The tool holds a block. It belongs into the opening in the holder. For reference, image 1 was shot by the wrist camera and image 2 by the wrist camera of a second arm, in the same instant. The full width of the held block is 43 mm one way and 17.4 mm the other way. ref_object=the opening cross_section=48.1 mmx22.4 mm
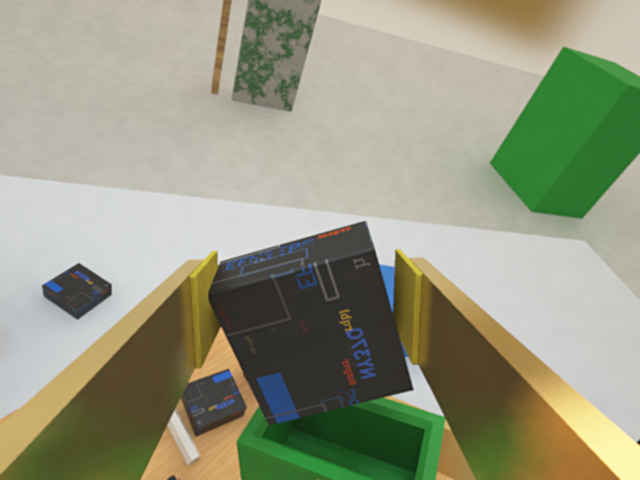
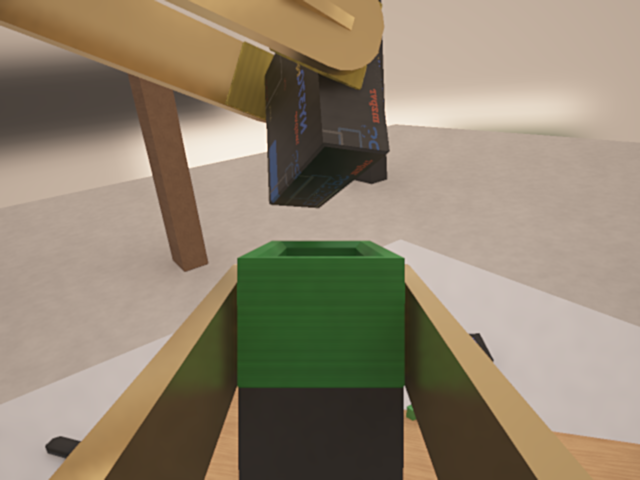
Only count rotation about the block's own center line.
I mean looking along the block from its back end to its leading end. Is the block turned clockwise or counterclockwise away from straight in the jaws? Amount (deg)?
Clockwise, 0.5°
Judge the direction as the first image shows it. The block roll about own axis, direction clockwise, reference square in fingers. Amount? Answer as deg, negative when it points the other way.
0.5
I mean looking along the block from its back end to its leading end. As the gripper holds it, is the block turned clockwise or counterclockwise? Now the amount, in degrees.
Clockwise, 0.5°
